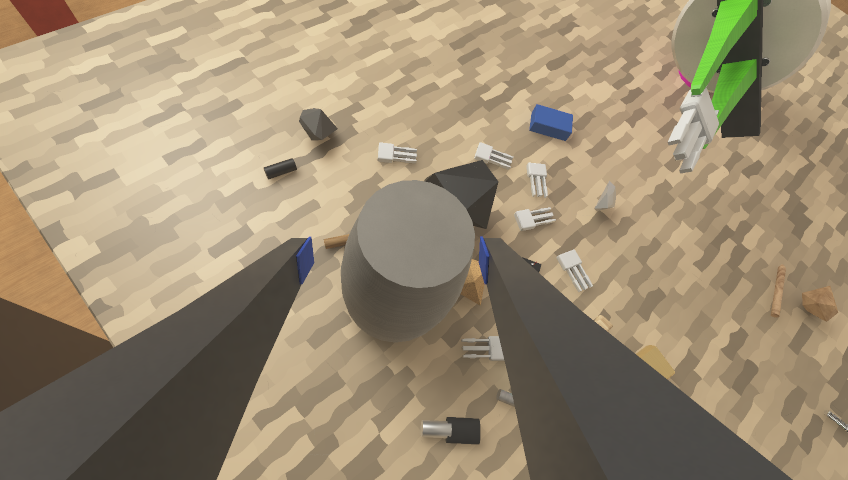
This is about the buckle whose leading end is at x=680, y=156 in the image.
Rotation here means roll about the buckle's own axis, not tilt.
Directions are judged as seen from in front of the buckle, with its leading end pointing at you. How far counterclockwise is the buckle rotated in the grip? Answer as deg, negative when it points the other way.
+13
